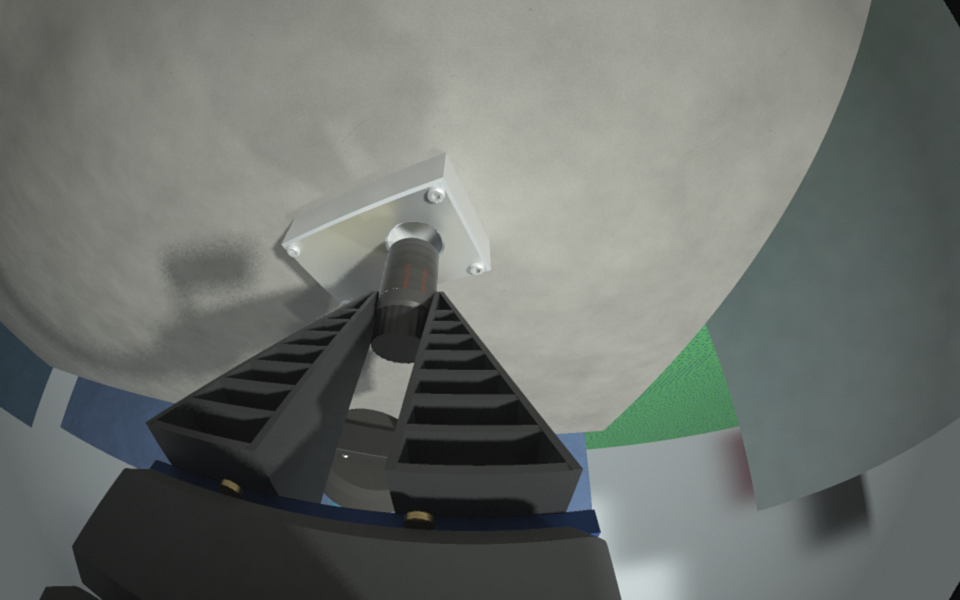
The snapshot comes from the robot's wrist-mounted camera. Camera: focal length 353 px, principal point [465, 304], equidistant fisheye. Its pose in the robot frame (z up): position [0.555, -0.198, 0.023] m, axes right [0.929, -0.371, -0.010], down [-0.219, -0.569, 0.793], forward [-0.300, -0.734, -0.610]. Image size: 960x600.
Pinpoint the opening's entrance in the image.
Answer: [414, 244]

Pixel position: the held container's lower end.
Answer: [414, 253]

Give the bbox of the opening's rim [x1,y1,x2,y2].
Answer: [387, 223, 442, 263]

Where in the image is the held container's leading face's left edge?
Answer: [393, 250]

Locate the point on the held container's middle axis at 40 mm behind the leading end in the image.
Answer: [403, 327]

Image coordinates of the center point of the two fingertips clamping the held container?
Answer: [407, 303]

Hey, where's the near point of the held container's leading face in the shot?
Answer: [416, 238]

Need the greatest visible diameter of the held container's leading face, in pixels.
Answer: 42 px

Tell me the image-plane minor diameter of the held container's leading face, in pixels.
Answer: 30 px

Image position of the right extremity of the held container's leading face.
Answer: [434, 257]

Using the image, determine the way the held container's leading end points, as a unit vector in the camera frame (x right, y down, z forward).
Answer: [0.01, -0.79, 0.61]

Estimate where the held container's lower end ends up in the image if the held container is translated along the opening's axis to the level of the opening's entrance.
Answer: [415, 243]

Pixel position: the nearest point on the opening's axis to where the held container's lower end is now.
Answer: [413, 255]

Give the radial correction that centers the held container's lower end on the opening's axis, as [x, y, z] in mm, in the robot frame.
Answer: [-0.8, -0.6, 0.0]

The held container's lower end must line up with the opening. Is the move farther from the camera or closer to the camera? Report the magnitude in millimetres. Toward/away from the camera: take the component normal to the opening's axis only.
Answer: farther, 1.0 mm

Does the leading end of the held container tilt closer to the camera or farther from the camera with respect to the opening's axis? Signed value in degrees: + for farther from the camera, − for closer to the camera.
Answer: 0

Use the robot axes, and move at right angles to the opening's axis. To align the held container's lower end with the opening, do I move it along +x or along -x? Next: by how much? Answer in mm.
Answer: -x, 0.8 mm

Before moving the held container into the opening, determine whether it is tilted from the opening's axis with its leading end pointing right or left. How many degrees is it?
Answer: 0°

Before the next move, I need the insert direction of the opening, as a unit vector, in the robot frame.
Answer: [0.00, 0.00, -1.00]

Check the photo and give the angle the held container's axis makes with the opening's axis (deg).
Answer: 0°
